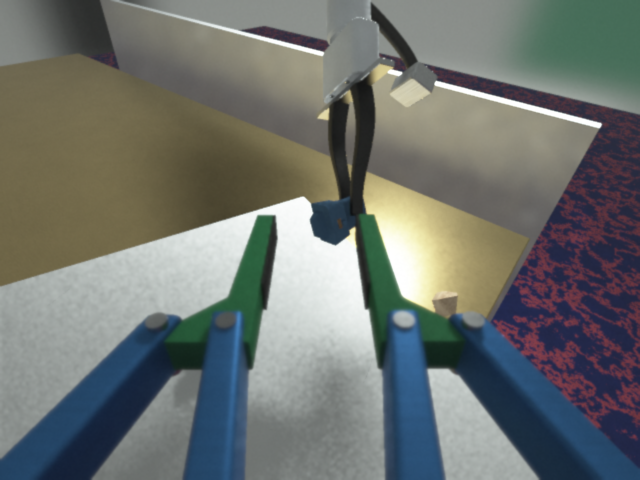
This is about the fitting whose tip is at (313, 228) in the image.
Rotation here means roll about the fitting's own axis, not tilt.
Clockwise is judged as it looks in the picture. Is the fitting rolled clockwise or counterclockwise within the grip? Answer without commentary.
Clockwise

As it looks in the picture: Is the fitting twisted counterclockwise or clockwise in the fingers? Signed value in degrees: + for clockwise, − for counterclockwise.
14
